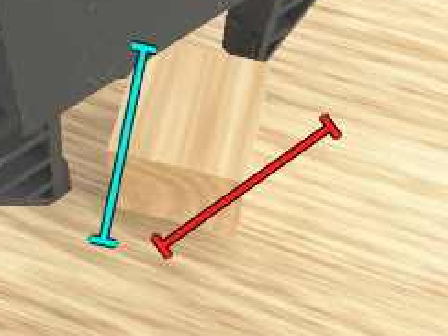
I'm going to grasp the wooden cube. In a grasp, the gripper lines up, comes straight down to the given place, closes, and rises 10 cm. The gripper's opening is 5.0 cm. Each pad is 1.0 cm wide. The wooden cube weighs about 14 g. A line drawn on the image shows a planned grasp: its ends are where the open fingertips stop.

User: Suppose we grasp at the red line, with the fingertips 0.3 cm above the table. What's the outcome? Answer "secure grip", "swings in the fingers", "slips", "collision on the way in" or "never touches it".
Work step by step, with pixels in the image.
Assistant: Open fingertips: [161, 246] and [330, 126]
Way in: clear.
The fingers overlap it by 2.6 cm from their tips.
They meet a corner or a slope.
That's too steep for friction to hold.
Answer: slips
